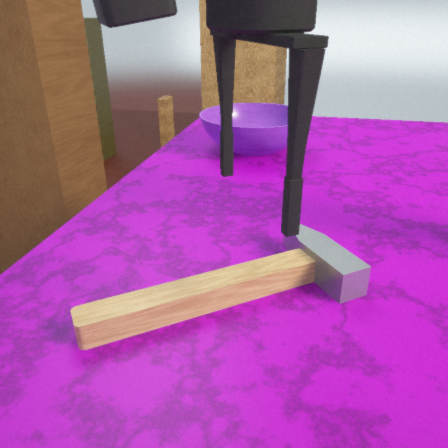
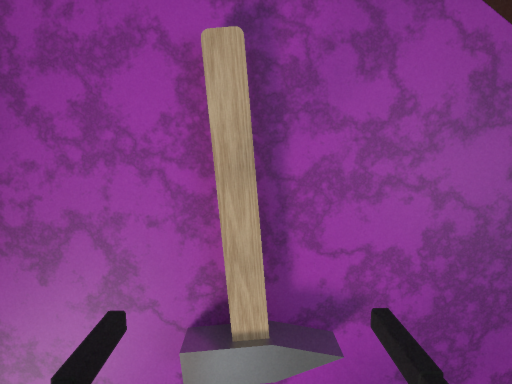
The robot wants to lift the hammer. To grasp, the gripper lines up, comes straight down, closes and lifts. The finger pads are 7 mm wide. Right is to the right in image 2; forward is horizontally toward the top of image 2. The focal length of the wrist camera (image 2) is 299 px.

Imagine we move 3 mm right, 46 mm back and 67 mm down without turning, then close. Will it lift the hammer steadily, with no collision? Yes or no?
Yes

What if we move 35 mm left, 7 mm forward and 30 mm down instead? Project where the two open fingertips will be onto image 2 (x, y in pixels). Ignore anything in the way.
[84, 277] and [286, 275]

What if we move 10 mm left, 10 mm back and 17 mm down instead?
[122, 319] and [336, 317]

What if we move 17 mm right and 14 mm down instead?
[173, 303] and [392, 301]

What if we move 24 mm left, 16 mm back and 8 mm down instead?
[85, 341] and [312, 338]
